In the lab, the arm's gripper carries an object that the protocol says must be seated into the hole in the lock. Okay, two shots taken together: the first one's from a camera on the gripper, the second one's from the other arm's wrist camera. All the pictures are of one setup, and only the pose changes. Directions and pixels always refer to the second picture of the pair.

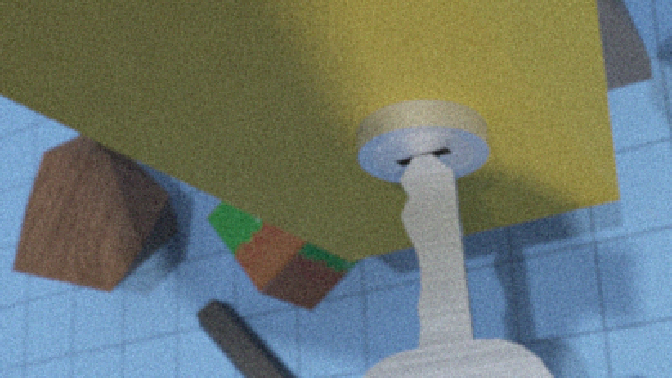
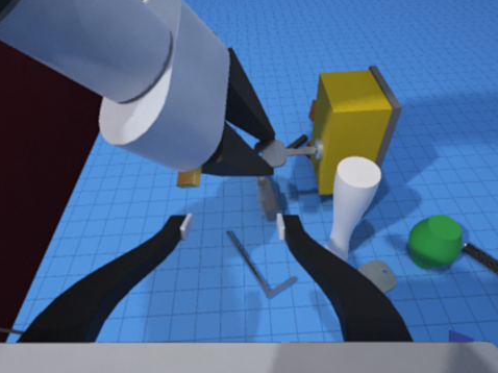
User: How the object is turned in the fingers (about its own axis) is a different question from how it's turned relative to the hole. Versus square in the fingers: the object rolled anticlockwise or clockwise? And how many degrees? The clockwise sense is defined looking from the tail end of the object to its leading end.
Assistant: Anticlockwise, 13 degrees
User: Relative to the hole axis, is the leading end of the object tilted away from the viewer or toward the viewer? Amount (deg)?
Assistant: Away, 2 degrees
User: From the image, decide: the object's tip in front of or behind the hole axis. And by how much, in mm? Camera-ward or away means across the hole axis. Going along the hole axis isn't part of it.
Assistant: 0.0 mm

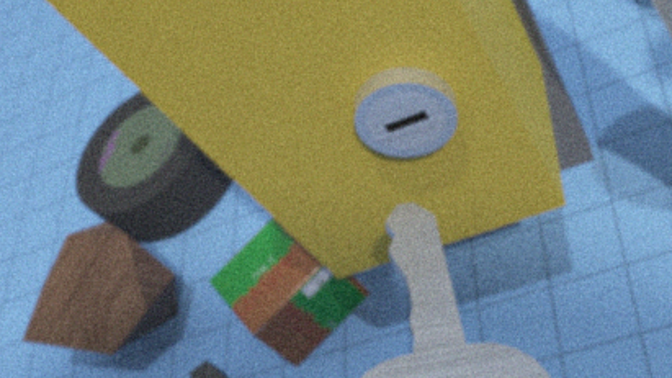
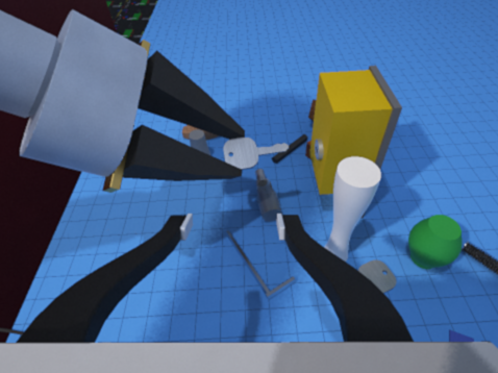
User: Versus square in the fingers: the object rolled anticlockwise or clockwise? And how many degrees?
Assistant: Anticlockwise, 1 degree
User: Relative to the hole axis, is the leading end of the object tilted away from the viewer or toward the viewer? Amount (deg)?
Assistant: Away, 6 degrees
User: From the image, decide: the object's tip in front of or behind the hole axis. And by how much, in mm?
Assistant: In front, 6.8 mm
